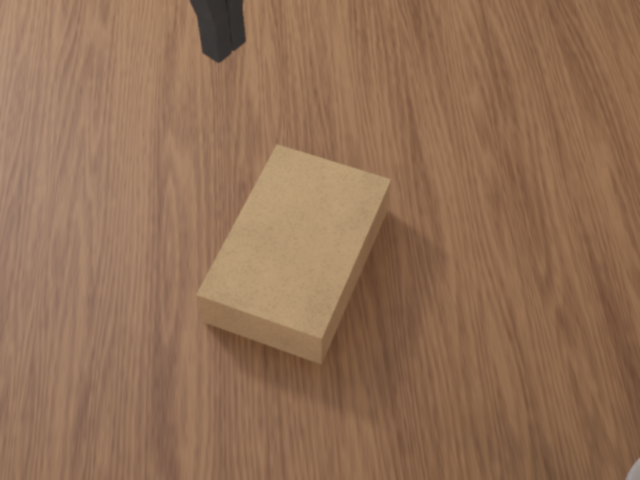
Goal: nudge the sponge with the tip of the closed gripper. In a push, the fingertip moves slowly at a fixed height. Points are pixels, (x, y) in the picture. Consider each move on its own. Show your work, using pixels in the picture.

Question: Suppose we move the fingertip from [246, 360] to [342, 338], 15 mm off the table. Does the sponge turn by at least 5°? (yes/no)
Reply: Center of mass: [298, 249]
Looking along the push, its line passes 58 mm right of the center of mass.
Pushing on the right turns it counterclockwise.
Answer: yes

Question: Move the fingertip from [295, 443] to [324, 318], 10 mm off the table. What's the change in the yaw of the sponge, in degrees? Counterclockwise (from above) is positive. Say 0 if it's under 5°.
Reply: Center of mass: [298, 249]
Looking along the push, its line passes 21 mm right of the center of mass.
Pushing on the right turns it counterclockwise.
Answer: 11

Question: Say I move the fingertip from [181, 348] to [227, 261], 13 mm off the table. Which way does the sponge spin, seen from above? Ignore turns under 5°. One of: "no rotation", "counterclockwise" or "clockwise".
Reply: Center of mass: [298, 249]
Looking along the push, its line passes 33 mm left of the center of mass.
Pushing on the left turns it clockwise.
Answer: clockwise

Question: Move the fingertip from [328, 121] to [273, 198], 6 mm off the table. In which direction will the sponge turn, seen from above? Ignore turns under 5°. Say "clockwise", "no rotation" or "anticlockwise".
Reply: Center of mass: [298, 249]
Looking along the push, its line passes 33 mm right of the center of mass.
Pushing on the right turns it counterclockwise.
Answer: anticlockwise

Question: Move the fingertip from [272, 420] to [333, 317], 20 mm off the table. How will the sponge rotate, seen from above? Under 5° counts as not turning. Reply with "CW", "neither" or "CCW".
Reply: Center of mass: [298, 249]
Looking along the push, its line passes 38 mm right of the center of mass.
Pushing on the right turns it counterclockwise.
Answer: CCW

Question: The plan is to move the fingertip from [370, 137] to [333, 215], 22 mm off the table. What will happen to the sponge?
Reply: Center of mass: [298, 249]
Looking along the push, its line passes 12 mm left of the center of mass.
Pushing on the left turns it clockwise.
Answer: It slides, and turns clockwise by about 10° (seen from above).

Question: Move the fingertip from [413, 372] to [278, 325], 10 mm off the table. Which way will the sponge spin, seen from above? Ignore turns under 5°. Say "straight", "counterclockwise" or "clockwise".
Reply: Center of mass: [298, 249]
Looking along the push, its line passes 44 mm left of the center of mass.
Pushing on the left turns it clockwise.
Answer: clockwise

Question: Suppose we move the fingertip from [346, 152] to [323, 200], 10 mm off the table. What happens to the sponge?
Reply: Center of mass: [298, 249]
The line of the push goes through the center of mass.
That leaves almost no lever to turn it.
Answer: It slides along with almost no turn.
